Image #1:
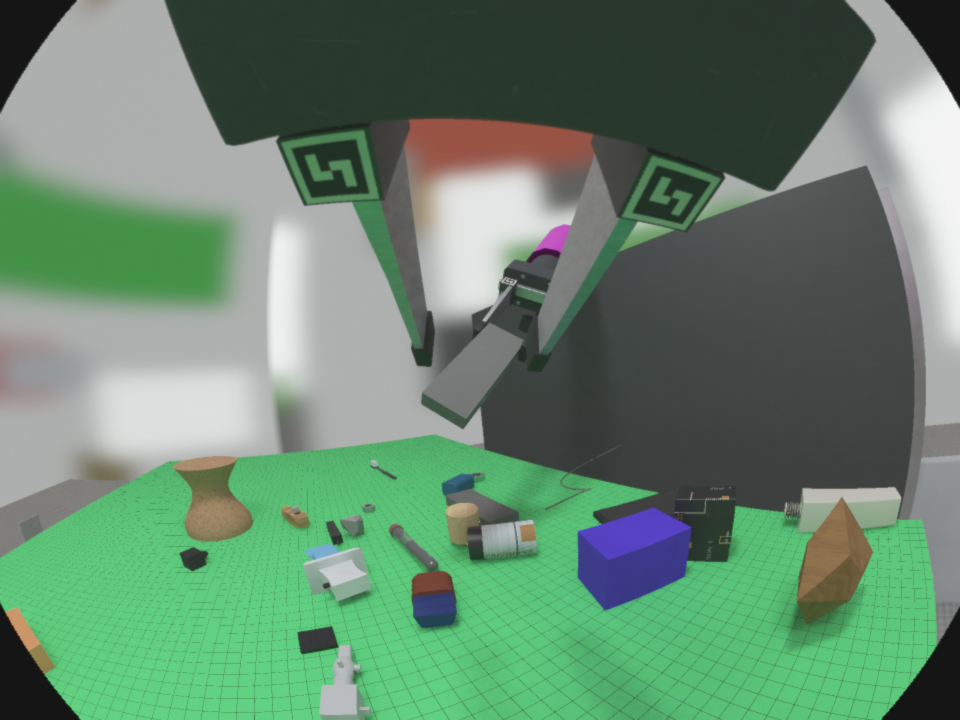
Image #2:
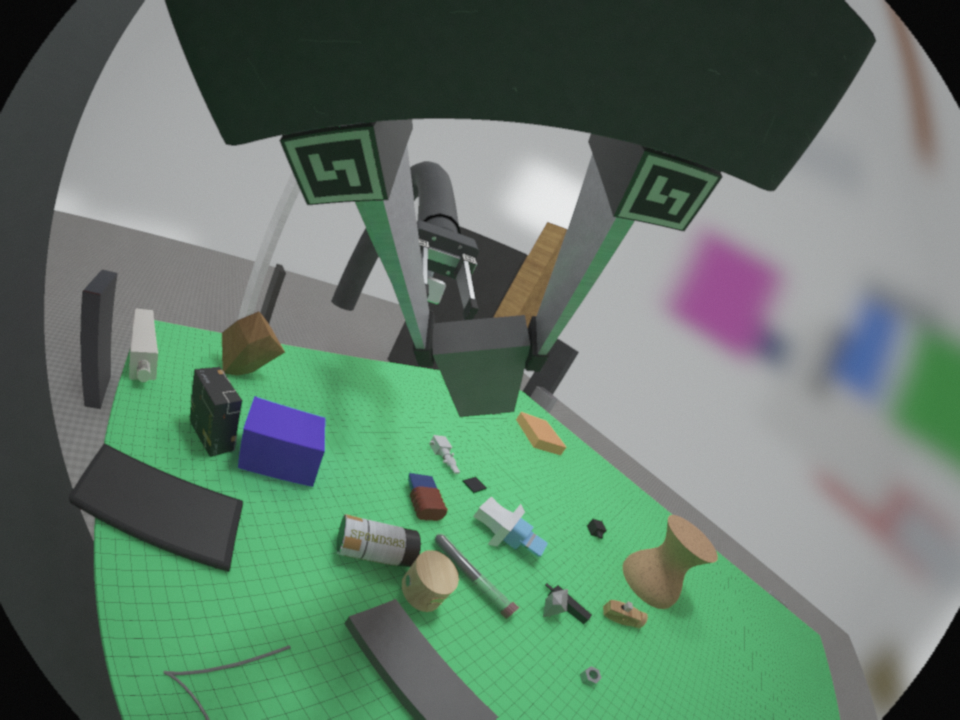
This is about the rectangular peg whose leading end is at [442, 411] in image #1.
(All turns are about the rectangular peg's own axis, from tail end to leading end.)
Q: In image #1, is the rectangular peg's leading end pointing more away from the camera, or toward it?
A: toward
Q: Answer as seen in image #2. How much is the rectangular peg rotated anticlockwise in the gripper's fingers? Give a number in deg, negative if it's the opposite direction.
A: +7
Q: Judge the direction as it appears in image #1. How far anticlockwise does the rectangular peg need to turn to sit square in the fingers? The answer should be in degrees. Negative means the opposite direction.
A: +7
